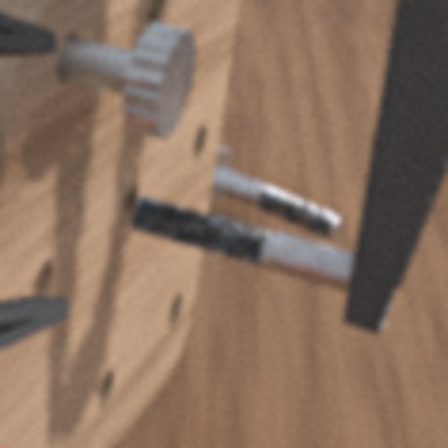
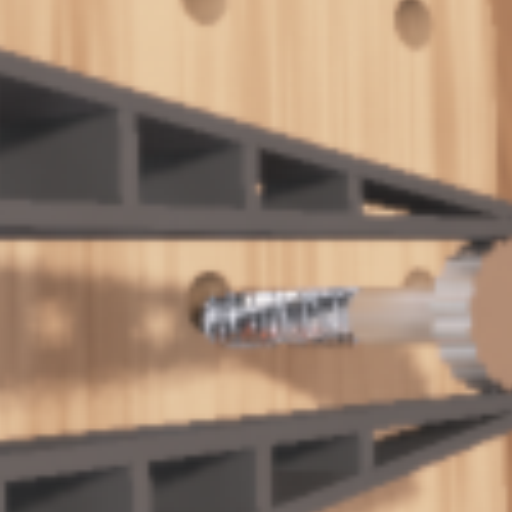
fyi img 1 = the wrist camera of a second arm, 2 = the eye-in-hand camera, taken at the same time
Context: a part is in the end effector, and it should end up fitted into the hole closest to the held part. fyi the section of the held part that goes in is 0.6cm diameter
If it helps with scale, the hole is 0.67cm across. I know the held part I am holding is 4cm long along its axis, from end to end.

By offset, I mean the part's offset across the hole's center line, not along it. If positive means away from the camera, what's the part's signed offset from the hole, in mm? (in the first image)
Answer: -2 mm
